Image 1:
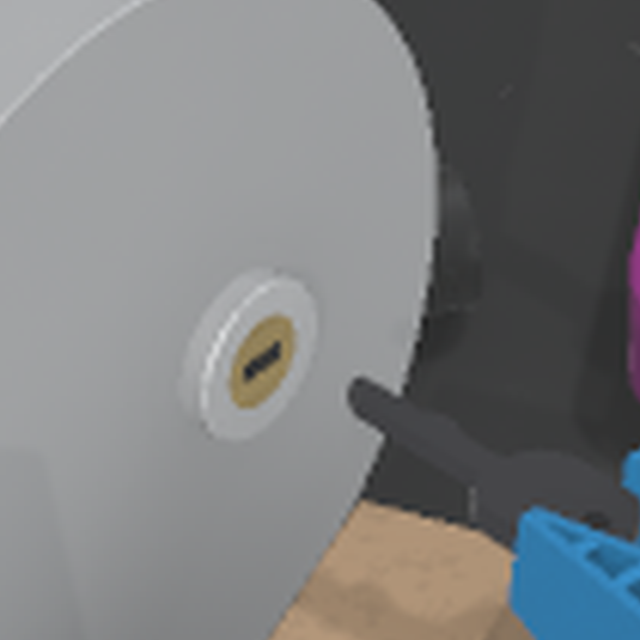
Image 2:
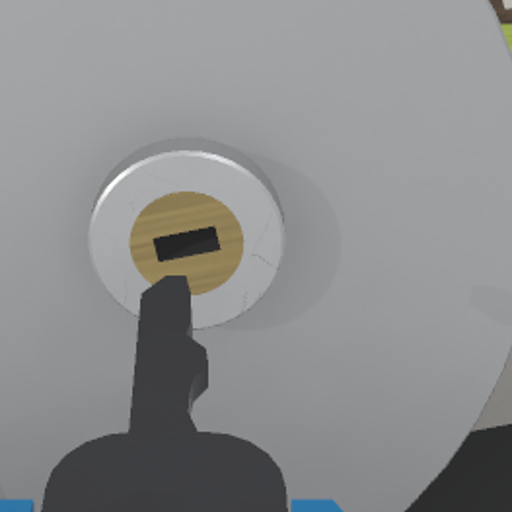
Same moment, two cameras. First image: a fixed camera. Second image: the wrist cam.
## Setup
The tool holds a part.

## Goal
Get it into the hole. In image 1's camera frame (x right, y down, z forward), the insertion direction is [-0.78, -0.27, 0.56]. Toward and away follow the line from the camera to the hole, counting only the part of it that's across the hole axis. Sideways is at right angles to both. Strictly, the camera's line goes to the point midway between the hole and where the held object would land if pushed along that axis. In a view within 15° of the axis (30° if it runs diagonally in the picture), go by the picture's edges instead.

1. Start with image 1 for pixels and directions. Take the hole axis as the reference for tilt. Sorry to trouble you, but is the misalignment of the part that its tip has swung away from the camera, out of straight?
No
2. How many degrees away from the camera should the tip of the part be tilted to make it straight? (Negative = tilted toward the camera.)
3°
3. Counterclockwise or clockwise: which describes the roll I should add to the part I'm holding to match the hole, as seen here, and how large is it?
Counterclockwise, 12°.
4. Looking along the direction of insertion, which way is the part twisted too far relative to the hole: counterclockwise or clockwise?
clockwise
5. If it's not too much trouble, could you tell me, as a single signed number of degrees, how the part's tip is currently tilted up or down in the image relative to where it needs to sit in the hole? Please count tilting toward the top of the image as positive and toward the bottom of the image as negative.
+4°
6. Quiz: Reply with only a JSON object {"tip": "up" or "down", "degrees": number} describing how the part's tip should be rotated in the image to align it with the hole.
{"tip": "down", "degrees": 4}
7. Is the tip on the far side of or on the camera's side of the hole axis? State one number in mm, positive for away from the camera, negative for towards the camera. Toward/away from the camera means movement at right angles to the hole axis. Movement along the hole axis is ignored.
-2.3
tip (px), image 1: [353, 386]
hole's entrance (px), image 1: [262, 361]
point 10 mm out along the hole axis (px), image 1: [323, 393]
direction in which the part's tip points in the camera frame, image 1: [-0.77, -0.35, 0.53]
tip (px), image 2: [176, 286]
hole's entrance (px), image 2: [186, 244]
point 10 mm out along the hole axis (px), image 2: [184, 290]
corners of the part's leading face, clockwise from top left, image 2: [166, 275], [186, 275], [186, 296], [166, 296]
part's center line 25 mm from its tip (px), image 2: [167, 470]
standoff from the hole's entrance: 14.7 mm
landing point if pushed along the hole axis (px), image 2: [180, 217]
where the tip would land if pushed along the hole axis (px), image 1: [262, 340]
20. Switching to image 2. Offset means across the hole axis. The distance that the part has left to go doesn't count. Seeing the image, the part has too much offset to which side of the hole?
The left
